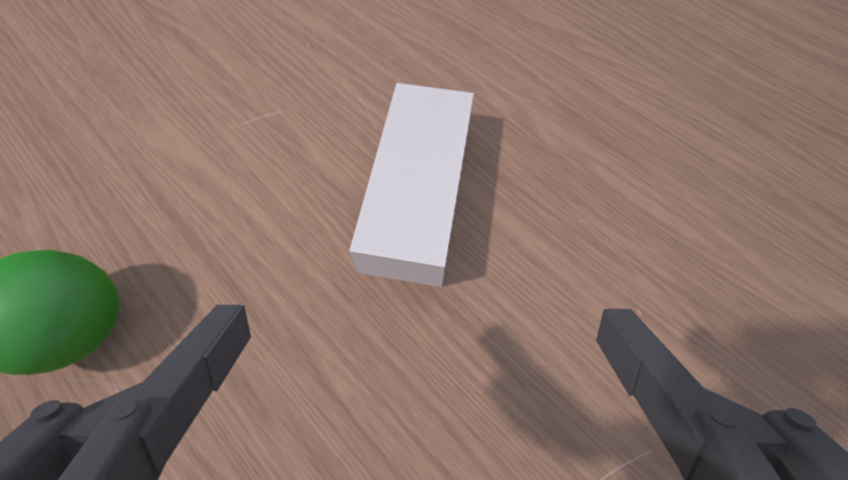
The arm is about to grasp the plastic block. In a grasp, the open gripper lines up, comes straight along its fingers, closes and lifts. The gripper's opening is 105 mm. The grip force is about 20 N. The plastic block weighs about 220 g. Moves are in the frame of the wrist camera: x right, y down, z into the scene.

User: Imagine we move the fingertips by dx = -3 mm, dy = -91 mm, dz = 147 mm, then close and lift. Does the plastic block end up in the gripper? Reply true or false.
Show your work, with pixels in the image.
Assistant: Open fingertips: (341, 140) and (497, 141)
Their height above the table: 25 mm
Way in: clear.
The fingers overlap it by 21 mm from their tips.
Width at the pads: 57 mm
Once gripped, the pads press on it about 10° from head-on.
Weight: about 220 g
Center of mass: (418, 179)
The pads can hold that.
Answer: true
